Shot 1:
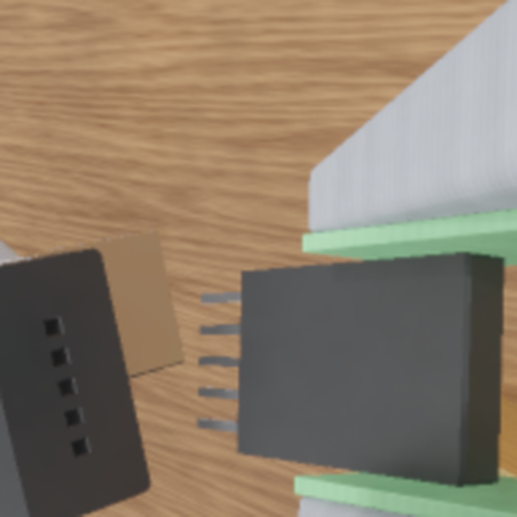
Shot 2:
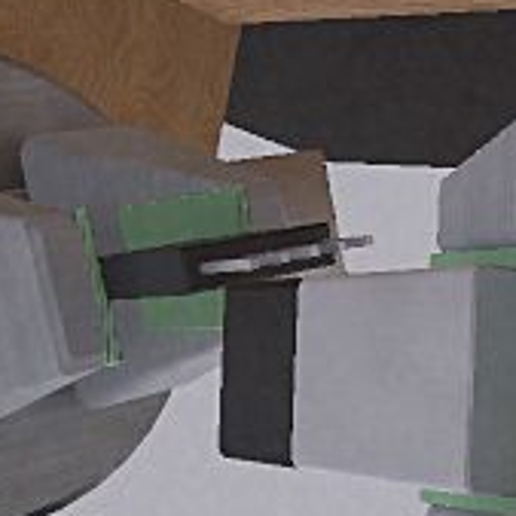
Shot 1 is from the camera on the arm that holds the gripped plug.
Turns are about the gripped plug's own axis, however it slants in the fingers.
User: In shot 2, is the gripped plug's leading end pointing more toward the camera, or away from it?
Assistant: toward
